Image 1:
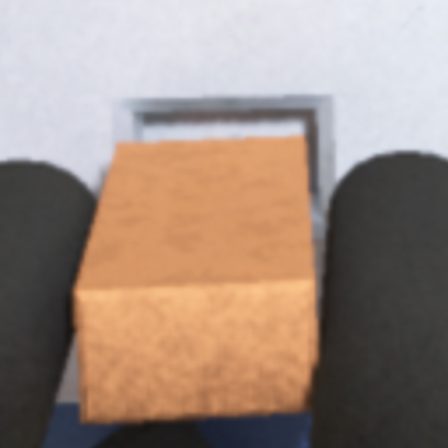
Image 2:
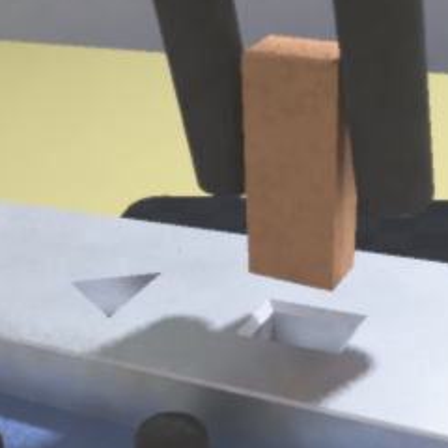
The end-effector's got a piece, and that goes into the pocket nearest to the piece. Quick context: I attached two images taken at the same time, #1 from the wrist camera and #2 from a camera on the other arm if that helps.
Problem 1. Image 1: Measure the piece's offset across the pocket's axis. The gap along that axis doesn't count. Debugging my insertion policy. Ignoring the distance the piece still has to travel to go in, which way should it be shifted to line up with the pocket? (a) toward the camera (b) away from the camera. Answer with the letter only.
b

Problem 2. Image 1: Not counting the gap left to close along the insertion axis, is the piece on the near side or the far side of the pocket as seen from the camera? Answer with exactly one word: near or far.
near

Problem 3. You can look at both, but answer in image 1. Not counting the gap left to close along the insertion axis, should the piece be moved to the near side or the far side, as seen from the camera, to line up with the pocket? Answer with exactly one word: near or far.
far

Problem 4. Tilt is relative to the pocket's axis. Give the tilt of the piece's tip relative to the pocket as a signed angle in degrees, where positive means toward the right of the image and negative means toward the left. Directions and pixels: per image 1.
-4°

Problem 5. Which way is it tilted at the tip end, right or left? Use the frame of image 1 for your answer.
left

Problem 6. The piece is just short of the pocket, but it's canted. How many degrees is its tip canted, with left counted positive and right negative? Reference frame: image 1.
+4°
